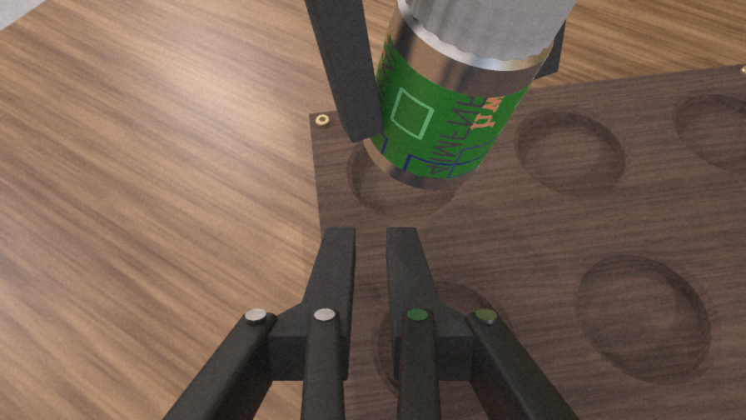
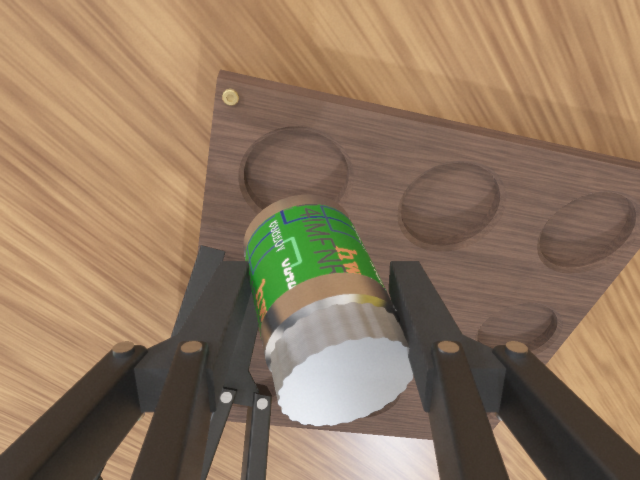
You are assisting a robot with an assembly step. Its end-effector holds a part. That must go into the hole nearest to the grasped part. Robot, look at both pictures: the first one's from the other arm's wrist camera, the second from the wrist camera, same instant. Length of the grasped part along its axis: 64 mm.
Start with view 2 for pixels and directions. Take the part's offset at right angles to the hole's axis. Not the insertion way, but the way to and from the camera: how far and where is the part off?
8.9 mm too far from the camera
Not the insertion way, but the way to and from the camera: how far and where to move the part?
8.9 mm closer to the camera
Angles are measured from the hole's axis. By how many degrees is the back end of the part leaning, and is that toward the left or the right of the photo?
12°, toward the right.
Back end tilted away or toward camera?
away
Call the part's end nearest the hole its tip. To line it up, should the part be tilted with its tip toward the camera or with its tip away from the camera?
Tilt it 2° with its tip away from the camera.
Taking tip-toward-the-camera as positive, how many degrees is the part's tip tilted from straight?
2 degrees
